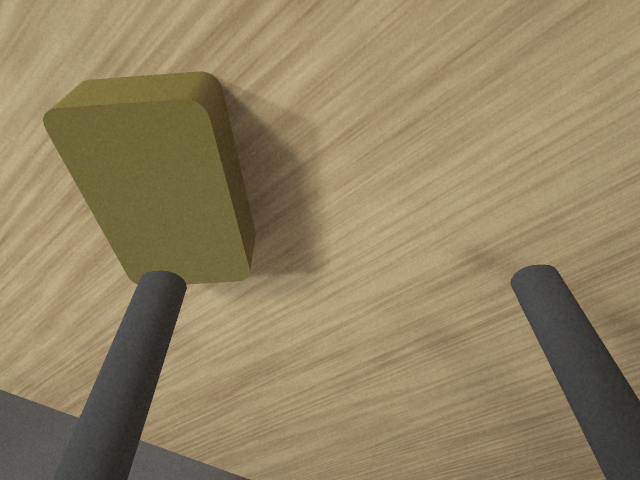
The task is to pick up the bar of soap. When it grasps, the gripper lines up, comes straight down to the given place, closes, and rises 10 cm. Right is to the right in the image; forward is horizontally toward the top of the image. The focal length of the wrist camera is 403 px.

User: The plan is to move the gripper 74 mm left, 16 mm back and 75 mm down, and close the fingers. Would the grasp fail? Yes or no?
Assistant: No

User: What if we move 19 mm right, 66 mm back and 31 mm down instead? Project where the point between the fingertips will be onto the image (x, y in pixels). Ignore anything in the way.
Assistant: (379, 329)

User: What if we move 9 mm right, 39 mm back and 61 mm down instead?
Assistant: (355, 241)
